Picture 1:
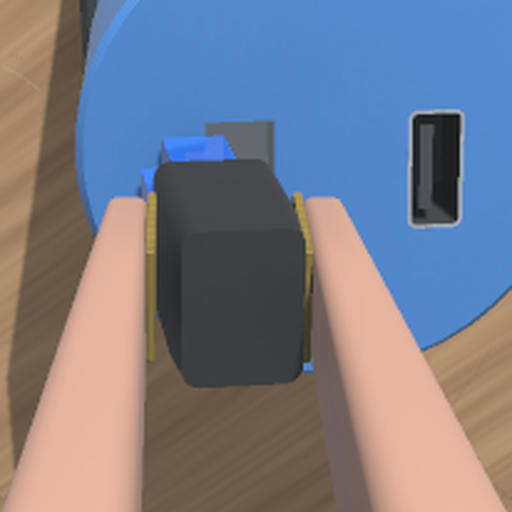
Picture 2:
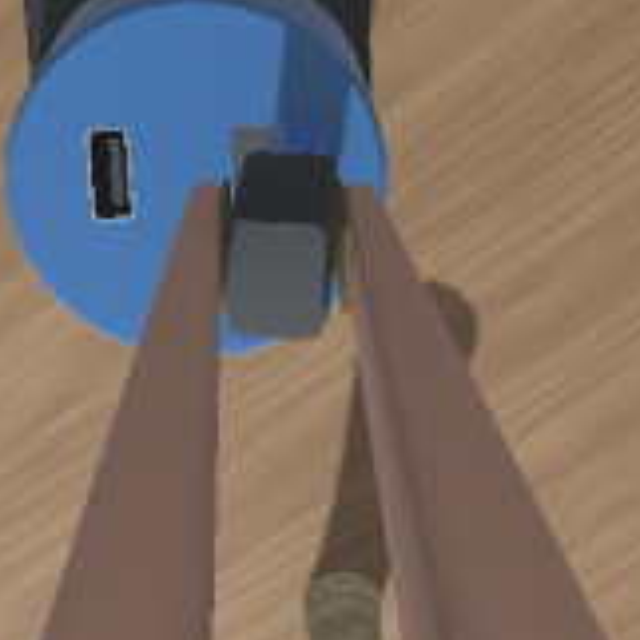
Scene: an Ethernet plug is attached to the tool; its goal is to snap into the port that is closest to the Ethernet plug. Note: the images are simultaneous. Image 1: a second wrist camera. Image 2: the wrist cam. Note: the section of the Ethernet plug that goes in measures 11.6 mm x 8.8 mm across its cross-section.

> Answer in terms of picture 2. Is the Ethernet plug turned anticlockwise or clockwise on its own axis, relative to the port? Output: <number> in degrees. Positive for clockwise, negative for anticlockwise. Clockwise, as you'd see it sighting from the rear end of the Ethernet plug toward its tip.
2

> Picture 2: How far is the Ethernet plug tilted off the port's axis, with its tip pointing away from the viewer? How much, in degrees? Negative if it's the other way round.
-3

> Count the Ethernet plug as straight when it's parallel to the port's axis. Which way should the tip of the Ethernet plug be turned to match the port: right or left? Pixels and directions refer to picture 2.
Left

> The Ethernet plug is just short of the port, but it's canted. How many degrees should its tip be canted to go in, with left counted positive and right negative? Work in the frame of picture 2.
+7°

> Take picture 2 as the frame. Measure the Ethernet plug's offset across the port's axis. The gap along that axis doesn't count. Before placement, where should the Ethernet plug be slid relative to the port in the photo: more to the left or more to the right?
It should be slid more to the left.

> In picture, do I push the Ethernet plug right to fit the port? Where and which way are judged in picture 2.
No
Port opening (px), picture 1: (240, 176)
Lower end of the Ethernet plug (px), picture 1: (192, 188)
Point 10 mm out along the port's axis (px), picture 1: (244, 211)
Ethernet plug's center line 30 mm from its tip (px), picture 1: (235, 289)
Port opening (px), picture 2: (261, 169)
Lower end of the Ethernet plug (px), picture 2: (298, 164)
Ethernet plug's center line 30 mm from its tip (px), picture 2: (279, 262)
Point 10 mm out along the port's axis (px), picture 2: (262, 194)
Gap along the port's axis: 0.8 mm
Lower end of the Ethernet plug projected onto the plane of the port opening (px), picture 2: (298, 162)
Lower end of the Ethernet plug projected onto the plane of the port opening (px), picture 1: (192, 185)
